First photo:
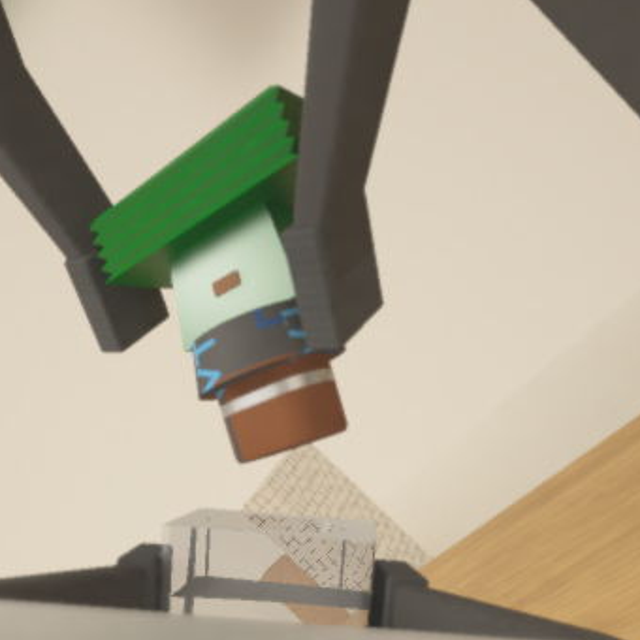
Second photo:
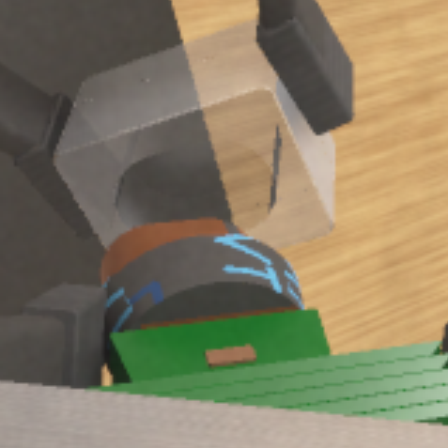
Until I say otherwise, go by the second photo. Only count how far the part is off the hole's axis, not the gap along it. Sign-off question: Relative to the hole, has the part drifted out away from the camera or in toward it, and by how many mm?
Out away from the camera, 2.6 mm
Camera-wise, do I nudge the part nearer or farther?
nearer
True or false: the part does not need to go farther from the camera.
True
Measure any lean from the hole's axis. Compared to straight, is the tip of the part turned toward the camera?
No
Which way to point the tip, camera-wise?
Toward the camera.
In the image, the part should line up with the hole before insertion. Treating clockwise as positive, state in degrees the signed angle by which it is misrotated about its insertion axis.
+26°
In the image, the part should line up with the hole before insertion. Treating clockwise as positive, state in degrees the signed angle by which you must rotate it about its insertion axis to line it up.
-26°
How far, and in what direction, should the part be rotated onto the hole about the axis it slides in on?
26 degrees counterclockwise
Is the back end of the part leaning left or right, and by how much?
Right, 18°
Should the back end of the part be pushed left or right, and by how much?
Left, 18°
